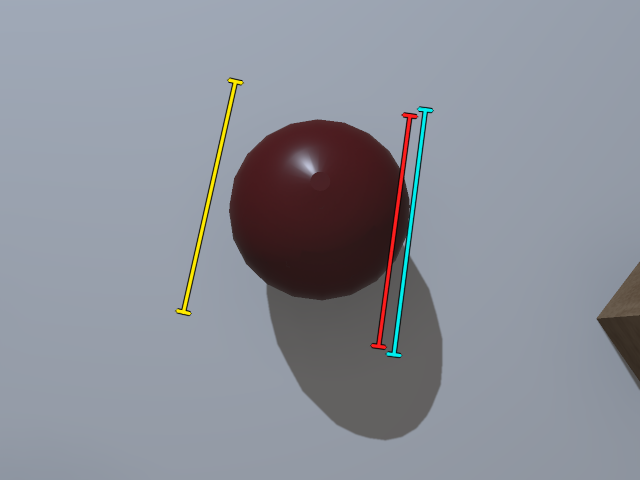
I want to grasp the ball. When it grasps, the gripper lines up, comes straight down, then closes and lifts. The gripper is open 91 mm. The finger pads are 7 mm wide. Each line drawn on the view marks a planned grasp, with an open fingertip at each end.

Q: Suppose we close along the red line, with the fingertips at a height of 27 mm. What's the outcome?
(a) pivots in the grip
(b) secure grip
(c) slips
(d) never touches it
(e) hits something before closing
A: c
